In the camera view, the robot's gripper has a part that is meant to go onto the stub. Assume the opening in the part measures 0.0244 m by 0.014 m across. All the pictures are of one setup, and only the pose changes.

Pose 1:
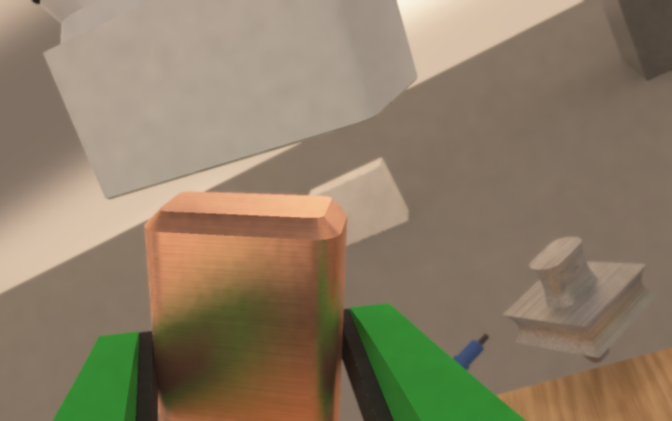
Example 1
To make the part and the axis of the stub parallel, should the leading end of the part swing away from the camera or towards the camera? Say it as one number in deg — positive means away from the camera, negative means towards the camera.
4
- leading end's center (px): [261, 139]
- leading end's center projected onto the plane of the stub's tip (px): [262, 207]
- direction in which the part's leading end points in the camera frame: [0.35, 0.90, 0.28]

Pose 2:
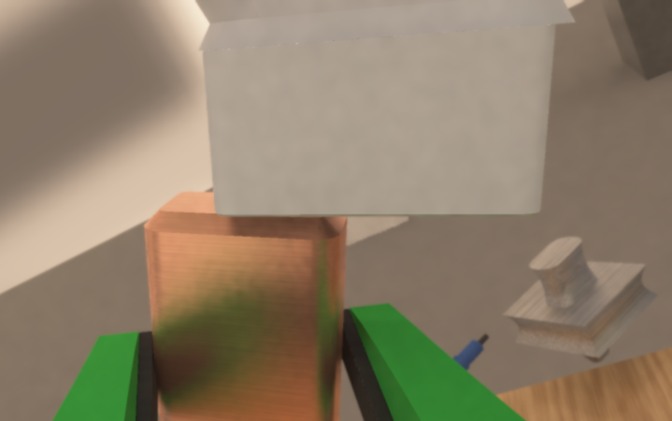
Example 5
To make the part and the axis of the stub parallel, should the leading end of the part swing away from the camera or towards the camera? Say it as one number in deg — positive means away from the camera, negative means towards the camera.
2
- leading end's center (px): [374, 192]
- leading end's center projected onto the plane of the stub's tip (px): [373, 208]
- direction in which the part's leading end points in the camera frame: [0.07, 0.94, 0.33]
